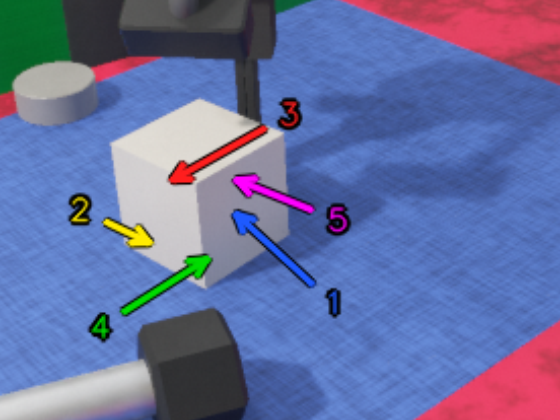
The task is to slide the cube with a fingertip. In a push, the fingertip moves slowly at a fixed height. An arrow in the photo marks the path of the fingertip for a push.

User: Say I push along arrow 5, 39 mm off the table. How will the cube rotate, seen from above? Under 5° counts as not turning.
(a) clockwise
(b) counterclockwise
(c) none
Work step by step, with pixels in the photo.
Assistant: The push goes from [310, 209] to [237, 180].
In the photo, it goes mostly left.
The center of mass is at [202, 190]. Projected to the push's height, it's at [201, 178].
The push's line passes above the center of mass.
Pushing left, above the center of mass, turns it counterclockwise.
Answer: b
